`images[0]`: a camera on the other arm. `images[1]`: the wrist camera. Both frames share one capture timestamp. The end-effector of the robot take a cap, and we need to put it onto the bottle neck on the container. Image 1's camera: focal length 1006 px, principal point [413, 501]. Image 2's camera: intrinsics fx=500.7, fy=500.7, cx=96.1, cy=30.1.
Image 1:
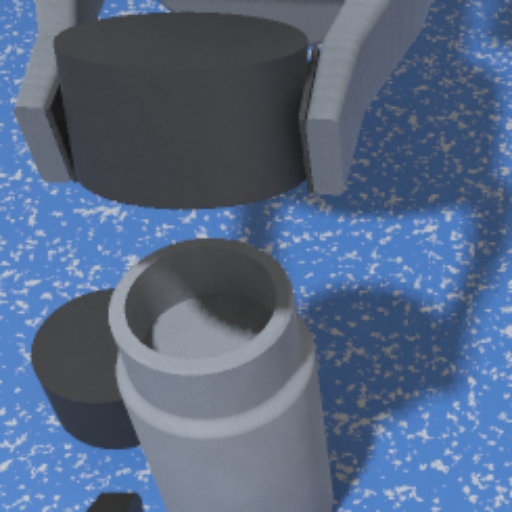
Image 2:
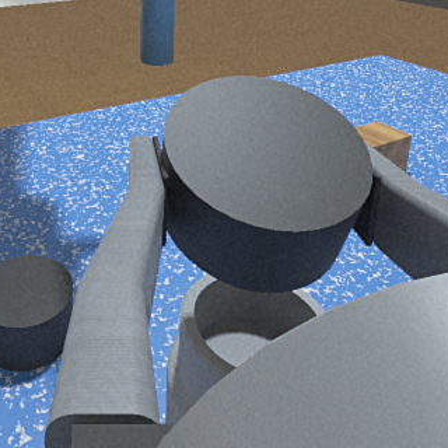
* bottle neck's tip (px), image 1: [201, 300]
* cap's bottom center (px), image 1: [195, 168]
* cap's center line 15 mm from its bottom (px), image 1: [188, 96]
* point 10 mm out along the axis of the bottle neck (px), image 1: [193, 272]
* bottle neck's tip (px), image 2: [257, 320]
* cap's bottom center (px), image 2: [246, 204]
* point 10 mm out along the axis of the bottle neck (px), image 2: [259, 293]
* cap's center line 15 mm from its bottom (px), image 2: [256, 170]
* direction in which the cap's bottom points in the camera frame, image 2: [0.01, 0.81, 0.58]
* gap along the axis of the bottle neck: 41 mm
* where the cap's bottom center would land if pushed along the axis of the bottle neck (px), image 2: [238, 323]
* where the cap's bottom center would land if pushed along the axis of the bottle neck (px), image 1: [225, 299]
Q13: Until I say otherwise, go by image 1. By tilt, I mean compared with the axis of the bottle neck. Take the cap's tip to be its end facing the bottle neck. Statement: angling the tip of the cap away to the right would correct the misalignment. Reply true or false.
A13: true
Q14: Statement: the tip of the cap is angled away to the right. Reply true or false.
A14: false
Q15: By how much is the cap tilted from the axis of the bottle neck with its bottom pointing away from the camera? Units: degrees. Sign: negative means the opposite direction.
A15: -20
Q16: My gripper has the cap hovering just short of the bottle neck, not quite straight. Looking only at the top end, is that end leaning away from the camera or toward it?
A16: Away from the camera.
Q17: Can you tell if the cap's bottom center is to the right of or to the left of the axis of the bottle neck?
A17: right
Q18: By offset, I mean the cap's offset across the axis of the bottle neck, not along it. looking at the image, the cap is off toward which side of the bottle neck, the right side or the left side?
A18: the right side
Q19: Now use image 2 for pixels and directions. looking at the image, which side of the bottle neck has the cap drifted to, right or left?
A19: left
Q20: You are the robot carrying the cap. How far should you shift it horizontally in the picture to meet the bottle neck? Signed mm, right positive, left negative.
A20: +5 mm
